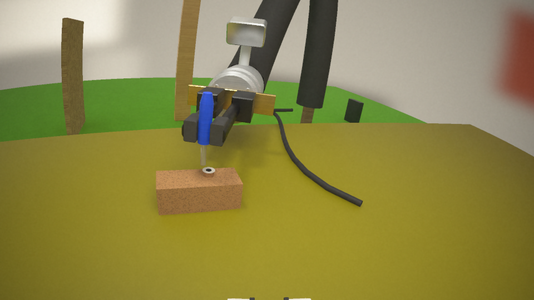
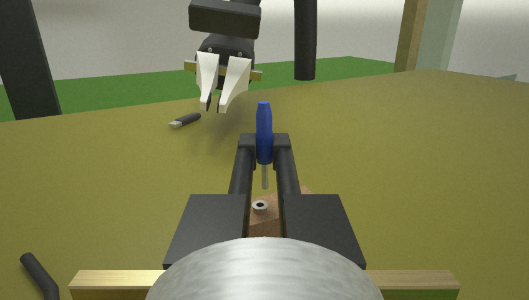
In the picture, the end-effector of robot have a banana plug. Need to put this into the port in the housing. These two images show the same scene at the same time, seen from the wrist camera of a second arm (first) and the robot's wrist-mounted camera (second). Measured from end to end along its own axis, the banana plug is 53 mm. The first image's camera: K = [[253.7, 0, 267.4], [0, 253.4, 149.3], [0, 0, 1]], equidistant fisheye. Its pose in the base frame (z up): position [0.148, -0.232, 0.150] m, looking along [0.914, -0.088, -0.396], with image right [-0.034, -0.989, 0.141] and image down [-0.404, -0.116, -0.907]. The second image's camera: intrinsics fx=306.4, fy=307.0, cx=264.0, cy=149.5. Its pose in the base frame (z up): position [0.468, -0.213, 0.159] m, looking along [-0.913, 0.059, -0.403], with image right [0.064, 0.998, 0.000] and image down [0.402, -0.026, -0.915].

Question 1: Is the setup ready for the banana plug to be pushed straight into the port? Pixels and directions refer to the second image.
No. Move the banana plug 0.0031 m left and 0.0065 m towards the camera. Then push it straight in.
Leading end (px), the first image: (202, 165)
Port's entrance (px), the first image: (208, 170)
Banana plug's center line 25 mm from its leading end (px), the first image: (204, 133)
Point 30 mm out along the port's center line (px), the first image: (210, 133)
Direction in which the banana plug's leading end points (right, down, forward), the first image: [-0.16, 0.90, 0.41]
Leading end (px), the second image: (265, 188)
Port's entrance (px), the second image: (260, 204)
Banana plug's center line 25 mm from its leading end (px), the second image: (264, 150)
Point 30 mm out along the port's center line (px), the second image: (259, 159)
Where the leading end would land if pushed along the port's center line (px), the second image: (265, 198)
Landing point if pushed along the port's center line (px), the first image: (202, 173)
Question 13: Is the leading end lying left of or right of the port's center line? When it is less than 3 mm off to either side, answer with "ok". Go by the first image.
Left
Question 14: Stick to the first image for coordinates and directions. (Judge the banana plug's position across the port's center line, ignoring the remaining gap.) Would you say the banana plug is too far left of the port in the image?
Yes
